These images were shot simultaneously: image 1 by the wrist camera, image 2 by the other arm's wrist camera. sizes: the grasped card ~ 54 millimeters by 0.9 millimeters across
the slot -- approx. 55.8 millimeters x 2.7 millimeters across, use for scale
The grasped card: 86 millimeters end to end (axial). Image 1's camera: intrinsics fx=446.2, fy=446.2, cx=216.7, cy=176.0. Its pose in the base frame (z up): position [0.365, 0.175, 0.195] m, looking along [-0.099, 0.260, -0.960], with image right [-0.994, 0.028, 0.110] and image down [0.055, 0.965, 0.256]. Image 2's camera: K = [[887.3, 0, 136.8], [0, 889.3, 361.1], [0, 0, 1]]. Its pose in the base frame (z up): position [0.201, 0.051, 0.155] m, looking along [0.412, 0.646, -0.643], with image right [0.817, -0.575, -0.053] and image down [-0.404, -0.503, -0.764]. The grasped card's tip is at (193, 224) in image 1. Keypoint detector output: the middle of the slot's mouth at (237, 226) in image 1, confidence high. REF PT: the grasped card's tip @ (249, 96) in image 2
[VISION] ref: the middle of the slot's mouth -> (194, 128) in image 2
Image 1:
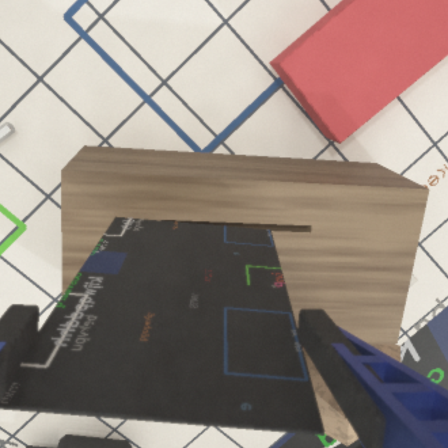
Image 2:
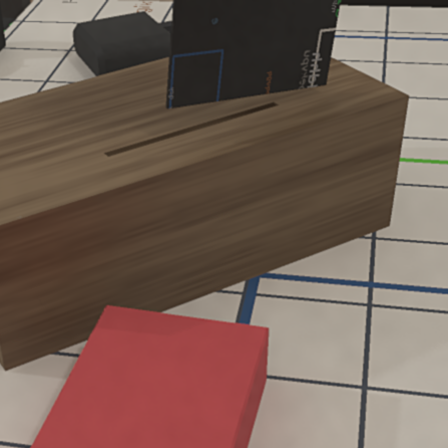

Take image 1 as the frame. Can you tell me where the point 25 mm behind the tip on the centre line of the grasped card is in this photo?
(187, 255)
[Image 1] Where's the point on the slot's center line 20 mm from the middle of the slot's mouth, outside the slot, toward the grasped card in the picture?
(247, 248)
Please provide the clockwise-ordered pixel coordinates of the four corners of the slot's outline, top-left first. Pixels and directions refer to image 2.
(103, 152), (273, 101), (279, 105), (108, 156)
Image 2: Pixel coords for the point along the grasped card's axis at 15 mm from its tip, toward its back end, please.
(256, 41)
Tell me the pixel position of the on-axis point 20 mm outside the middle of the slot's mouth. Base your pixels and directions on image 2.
(193, 57)
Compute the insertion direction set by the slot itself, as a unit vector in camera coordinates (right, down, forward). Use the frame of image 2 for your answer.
[0.05, 0.76, 0.64]
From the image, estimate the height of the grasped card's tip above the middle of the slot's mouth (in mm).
6
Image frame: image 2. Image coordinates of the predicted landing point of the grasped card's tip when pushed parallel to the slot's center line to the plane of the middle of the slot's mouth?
(248, 116)
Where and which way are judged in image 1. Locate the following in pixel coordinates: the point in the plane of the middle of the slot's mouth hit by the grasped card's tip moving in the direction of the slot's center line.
(192, 218)
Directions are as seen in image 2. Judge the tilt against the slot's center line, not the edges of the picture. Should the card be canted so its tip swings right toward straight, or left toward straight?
Right
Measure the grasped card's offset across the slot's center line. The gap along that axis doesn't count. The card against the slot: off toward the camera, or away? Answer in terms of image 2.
away
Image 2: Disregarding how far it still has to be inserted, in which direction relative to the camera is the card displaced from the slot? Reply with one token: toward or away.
away
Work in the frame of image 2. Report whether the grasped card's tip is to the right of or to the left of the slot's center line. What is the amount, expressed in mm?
15 mm right
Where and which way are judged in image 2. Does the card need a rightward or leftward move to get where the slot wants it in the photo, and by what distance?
Leftward, 15 mm
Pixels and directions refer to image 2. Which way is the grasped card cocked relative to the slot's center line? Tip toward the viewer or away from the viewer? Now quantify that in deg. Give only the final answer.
4.7° toward
